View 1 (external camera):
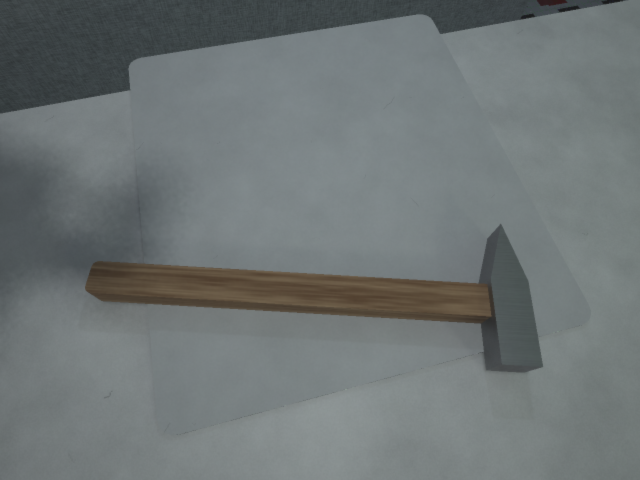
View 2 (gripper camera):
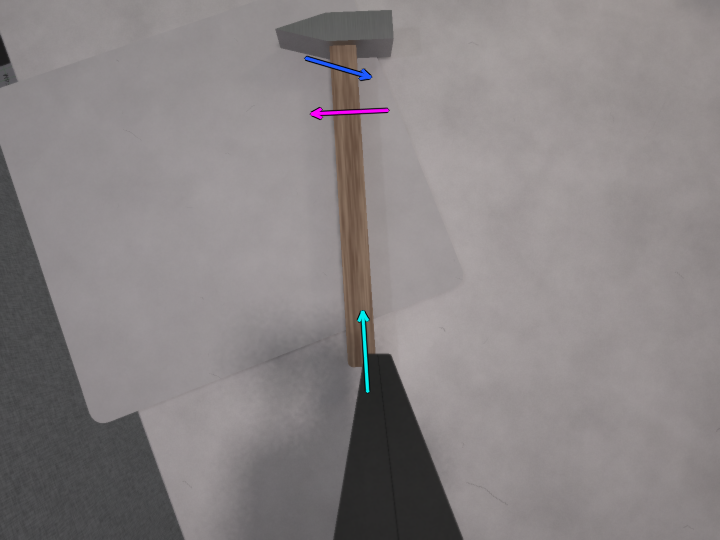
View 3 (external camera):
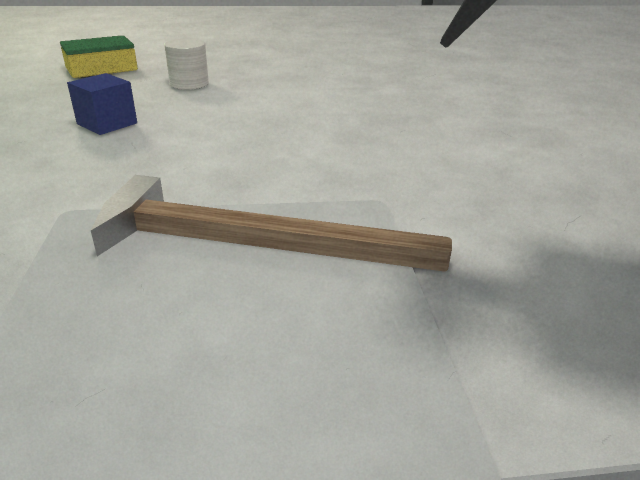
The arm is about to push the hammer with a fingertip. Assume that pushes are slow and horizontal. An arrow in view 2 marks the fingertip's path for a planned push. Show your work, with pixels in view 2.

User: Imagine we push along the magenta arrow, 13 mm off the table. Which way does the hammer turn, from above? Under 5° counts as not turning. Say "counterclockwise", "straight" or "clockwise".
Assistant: Center of mass: [346, 61]
Path: [387, 110] to [312, 113]
Looking along the push, its line passes 41 mm left of the center of mass.
Pushing on the left turns it clockwise.
Answer: clockwise
